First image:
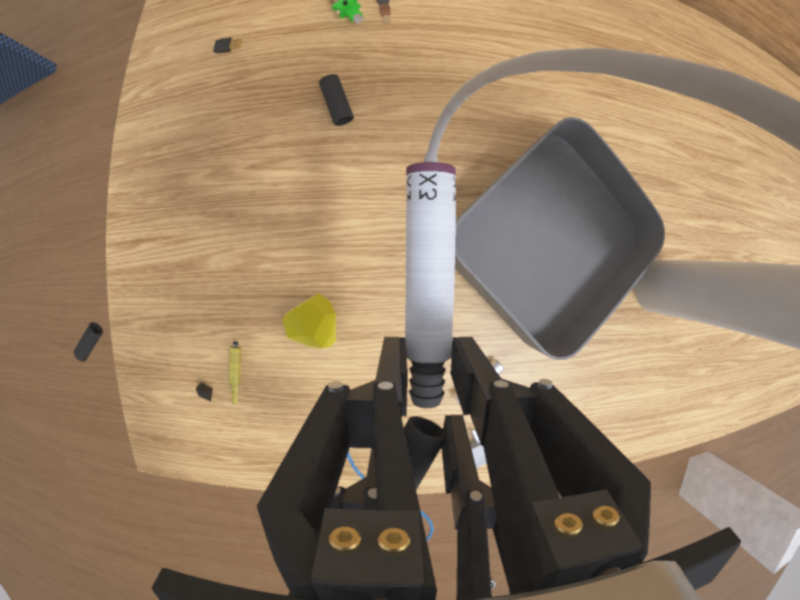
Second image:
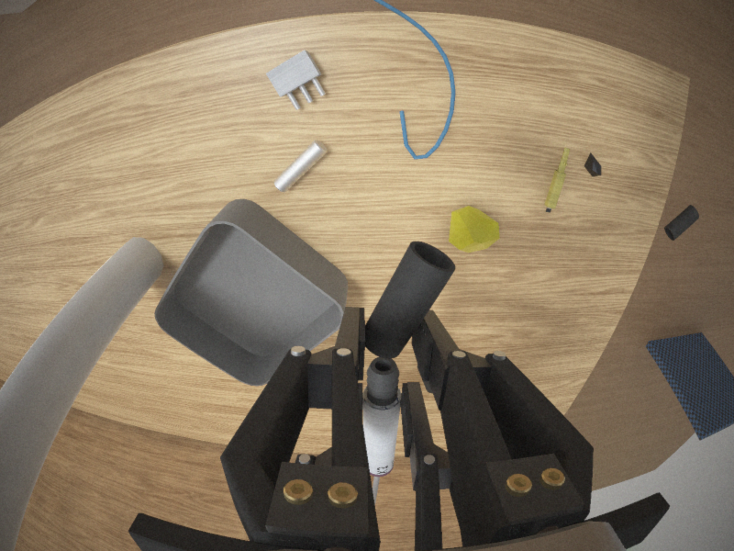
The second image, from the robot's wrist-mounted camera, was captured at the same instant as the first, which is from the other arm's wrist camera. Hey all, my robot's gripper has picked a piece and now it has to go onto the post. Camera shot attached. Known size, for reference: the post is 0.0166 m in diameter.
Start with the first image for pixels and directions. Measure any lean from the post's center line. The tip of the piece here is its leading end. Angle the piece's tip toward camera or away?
toward
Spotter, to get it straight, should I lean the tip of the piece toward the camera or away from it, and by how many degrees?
Toward the camera, 3.4°
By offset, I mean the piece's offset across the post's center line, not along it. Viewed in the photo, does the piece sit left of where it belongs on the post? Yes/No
No
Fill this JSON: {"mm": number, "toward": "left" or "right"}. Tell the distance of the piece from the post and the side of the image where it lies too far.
{"mm": 1.3, "toward": "right"}
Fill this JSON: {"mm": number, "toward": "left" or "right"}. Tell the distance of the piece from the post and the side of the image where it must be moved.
{"mm": 1.3, "toward": "left"}
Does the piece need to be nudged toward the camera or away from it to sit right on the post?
Toward it
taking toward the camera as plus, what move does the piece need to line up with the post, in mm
+1.8 mm
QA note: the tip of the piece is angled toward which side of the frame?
Right
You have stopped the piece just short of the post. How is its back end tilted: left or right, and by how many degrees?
Left, 23.4°
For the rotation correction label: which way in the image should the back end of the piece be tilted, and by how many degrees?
Right, 23.4°
